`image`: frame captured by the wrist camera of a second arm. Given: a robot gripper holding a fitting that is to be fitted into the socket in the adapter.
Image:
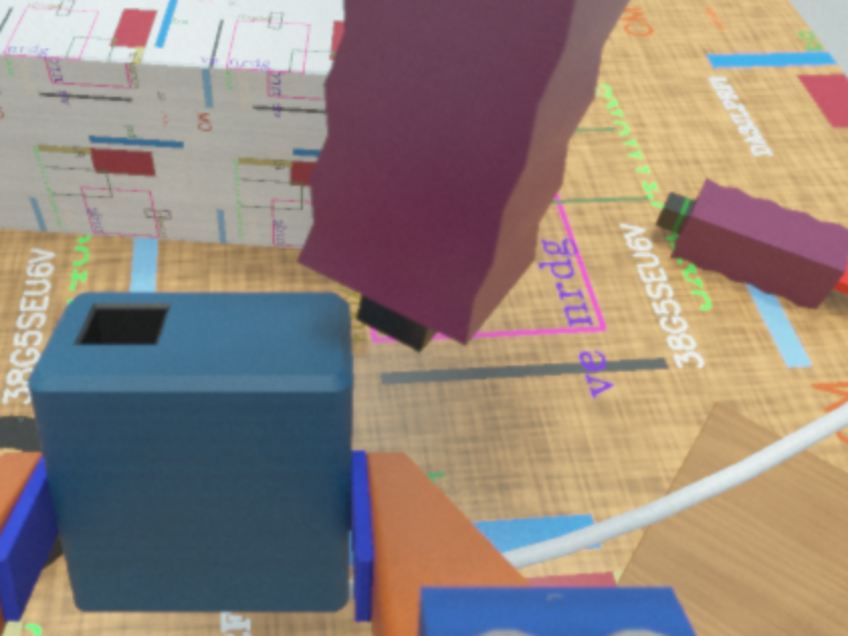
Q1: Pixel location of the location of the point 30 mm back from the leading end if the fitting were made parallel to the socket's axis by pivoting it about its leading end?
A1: (421, 14)
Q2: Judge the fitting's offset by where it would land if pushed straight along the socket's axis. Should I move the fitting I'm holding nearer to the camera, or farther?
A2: I should move it farther.
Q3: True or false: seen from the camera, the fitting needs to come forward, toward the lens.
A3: False
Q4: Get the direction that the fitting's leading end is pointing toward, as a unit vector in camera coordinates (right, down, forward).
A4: [-0.14, 0.77, 0.62]
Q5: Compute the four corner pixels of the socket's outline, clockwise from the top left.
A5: (96, 304), (167, 304), (154, 342), (78, 342)
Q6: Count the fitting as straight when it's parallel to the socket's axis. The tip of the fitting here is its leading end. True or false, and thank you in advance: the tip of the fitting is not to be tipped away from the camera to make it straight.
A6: True
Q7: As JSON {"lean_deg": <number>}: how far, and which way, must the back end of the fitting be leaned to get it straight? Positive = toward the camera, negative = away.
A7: {"lean_deg": -10}
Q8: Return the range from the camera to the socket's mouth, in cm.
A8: 9.1 cm
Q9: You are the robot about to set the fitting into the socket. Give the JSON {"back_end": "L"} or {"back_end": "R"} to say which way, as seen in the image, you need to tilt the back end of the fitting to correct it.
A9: {"back_end": "L"}
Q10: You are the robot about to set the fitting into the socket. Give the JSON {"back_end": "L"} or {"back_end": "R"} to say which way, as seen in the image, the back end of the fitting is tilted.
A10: {"back_end": "R"}
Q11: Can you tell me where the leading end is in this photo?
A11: (404, 319)
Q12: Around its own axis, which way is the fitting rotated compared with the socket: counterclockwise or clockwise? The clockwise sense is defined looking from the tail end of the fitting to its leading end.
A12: clockwise
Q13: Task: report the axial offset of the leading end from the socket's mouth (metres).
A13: 0.002 m
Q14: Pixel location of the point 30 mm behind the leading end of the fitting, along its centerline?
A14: (480, 34)
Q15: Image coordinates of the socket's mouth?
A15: (124, 322)
